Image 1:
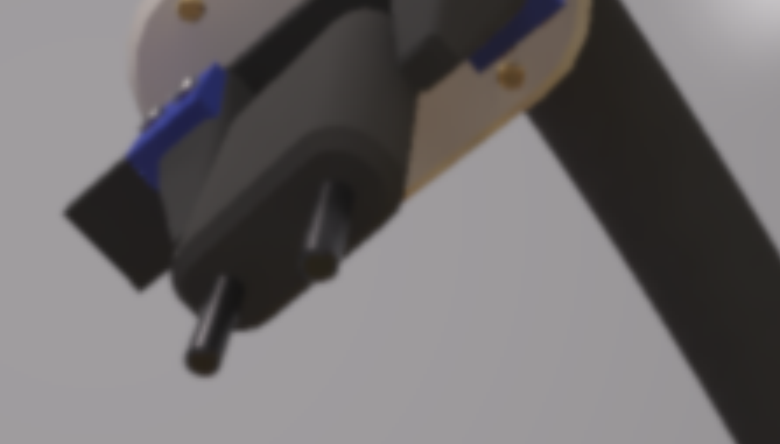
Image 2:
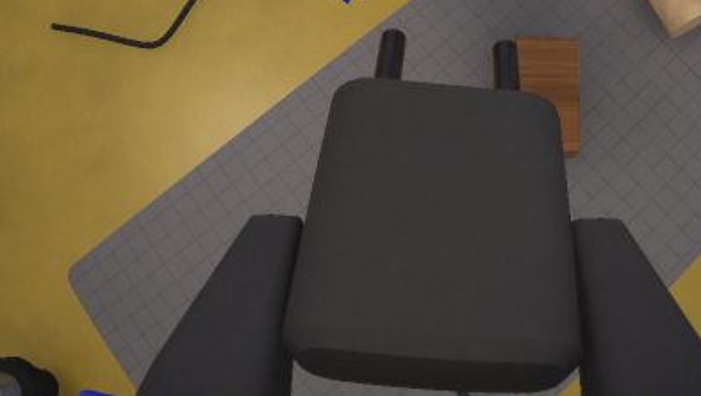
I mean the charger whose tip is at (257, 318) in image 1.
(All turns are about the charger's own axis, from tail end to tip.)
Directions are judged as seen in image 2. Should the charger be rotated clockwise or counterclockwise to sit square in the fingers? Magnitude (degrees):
counterclockwise, 4 deg

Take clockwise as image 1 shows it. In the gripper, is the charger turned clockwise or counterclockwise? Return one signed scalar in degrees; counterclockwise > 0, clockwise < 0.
4
